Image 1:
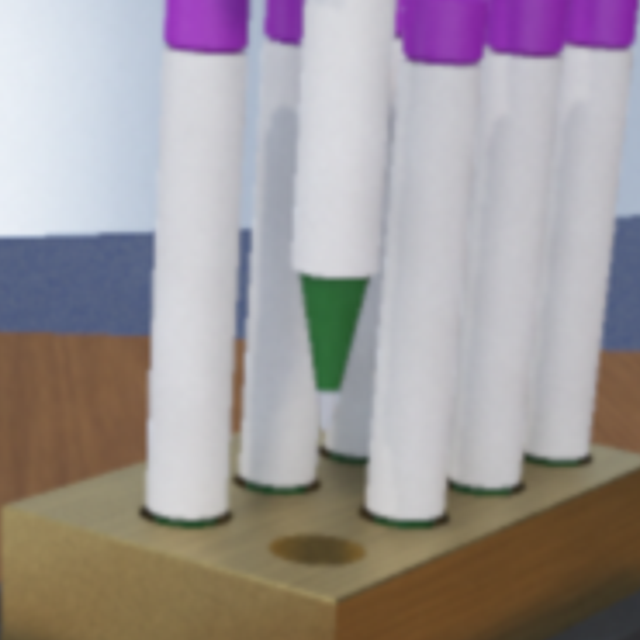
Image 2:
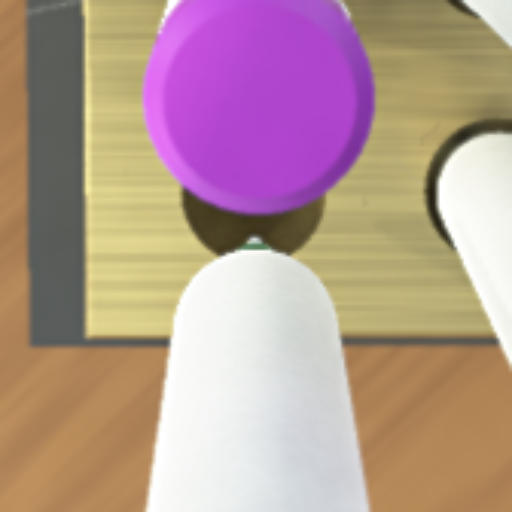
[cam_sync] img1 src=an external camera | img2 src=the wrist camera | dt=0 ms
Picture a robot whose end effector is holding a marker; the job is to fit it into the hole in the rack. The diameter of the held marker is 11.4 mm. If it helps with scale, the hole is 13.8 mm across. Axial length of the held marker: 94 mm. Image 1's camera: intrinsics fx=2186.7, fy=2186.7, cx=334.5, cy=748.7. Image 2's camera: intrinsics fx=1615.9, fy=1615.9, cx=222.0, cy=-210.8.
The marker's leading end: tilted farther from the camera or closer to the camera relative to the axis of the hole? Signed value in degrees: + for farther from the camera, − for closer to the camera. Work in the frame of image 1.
0
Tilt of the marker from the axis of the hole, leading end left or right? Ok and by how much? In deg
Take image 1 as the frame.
0°
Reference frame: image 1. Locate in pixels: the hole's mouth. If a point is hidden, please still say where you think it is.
(317, 550)
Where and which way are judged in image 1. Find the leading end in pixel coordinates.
(325, 429)
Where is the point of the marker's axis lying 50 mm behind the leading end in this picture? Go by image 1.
(348, 46)
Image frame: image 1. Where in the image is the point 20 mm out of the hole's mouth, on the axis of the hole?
(326, 409)
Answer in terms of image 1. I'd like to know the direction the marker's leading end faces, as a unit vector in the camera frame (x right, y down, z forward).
[-0.06, 0.92, 0.40]
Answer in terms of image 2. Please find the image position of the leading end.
(255, 244)
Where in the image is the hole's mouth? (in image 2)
(253, 192)
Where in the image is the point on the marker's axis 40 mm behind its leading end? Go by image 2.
(257, 432)
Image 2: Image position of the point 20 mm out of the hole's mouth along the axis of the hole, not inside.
(255, 253)
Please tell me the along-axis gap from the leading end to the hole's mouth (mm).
17 mm
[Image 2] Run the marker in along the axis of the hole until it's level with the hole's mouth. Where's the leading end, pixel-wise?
(253, 192)
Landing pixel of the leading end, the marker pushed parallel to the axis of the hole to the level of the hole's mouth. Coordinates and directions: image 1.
(317, 549)
